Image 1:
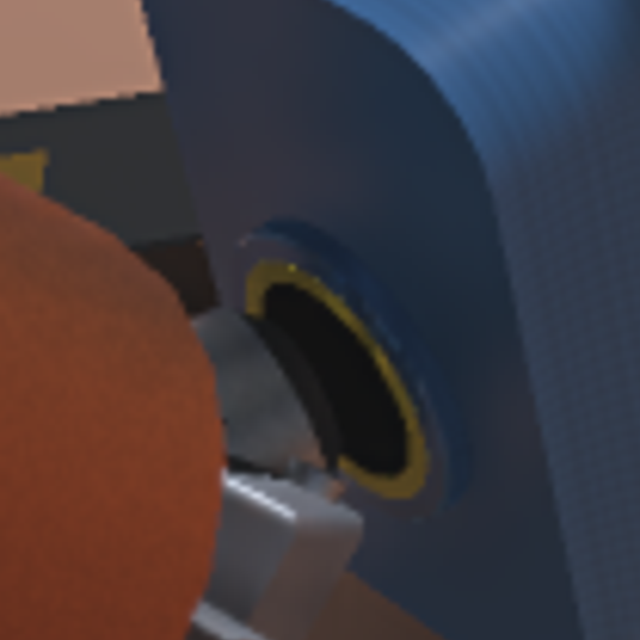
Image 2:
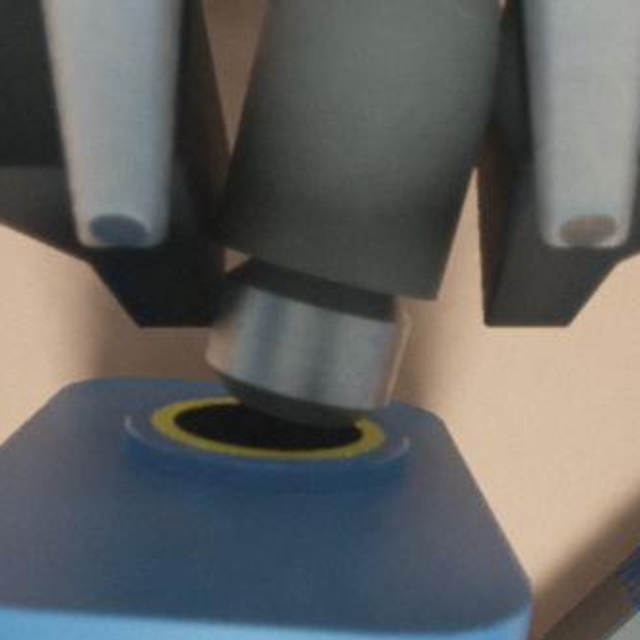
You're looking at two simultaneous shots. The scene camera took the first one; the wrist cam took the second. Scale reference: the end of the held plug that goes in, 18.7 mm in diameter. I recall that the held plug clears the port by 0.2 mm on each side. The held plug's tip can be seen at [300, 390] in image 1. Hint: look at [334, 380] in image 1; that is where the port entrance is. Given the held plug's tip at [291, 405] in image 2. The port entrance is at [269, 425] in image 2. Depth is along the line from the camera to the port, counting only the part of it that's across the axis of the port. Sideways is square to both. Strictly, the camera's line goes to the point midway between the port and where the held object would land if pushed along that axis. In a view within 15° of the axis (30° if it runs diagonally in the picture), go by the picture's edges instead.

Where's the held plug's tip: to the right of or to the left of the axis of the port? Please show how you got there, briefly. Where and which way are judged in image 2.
Tip at [291, 405], port at [269, 425]
Gap along the axis ≈ 2.1 mm
Pushed straight in, it lands at [289, 425]
Its miss has a component of 20.1 px to the right
Scale that way ≈ 9.96 px/mm
Offset = 20.1 / 9.96 = 2.0 mm
=> Right

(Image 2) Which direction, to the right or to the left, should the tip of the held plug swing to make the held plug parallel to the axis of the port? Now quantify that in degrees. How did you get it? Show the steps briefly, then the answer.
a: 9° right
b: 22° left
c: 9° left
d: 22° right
Tip at [291, 405]
30 mm back along its center line: [368, 100]
If it were straight, that would be at [317, 90]
The difference has a component of 52.4 px to the right
At about 10.77 px/mm, that's 52.4 / 10.77 = 4.9 mm
Its rear end leans asin(4.9 / 30) = 9° that way, so its tip points to the left
=> a

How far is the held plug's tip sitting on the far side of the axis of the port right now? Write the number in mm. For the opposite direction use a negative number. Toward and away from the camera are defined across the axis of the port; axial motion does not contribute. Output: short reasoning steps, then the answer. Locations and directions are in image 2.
Image 2: tip at [291, 405], port at [269, 425]
Image 1: tip at [300, 390], port at [334, 380]
Let g be the gap along the axis, d the offset away from image 2's camera, and s the offset to the right in image 2
s ≈ 2.0 mm
In image 2 it looks 2.2 mm out along the axis: 0.97 g + 0.25 d = 2.2
In image 1 it looks -0.9 mm across the axis (down is positive): 0.73 d - 0.69 s = -0.9
Solving: g = 2.1 mm, d = 0.7 mm
=> 0.7

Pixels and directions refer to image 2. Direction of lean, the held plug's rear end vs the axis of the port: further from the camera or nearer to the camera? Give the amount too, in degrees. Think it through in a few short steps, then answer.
If it were straight, the held plug would be seen about 77° from end-on
It's seen about 78° from end-on
Its rear end leans 78 - 77 = 1° further from the camera, so its tip points nearer to the camera
=> 1° further
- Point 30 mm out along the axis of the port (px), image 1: [22, 592]
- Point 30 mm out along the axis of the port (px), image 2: [293, 111]
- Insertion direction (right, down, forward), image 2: [-0.10, 0.96, 0.27]
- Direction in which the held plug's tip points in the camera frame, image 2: [-0.26, 0.94, 0.24]
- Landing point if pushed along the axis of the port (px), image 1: [321, 376]
